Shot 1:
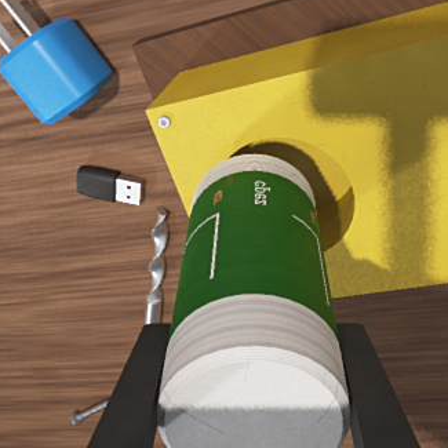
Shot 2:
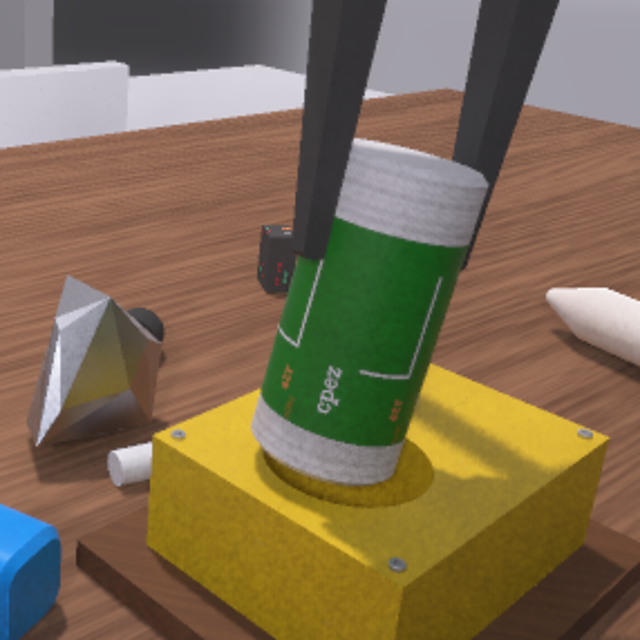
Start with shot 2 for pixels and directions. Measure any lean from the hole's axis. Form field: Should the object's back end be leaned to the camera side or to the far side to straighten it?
The back end should be leaned 7° to the camera side.
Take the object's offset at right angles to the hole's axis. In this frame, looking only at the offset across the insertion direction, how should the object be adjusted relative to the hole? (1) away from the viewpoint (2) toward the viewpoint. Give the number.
1
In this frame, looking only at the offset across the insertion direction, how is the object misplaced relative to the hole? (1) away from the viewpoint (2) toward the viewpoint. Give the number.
2
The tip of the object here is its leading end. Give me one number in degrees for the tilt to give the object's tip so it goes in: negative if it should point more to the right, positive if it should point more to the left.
-9°
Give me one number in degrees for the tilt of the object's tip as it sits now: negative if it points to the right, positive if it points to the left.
+9°
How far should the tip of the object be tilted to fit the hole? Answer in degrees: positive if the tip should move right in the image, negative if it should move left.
+9°
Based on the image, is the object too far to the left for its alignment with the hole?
Yes
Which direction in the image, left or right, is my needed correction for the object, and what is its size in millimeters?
Right, 7.8 mm
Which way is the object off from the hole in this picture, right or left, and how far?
Left, 7.8 mm
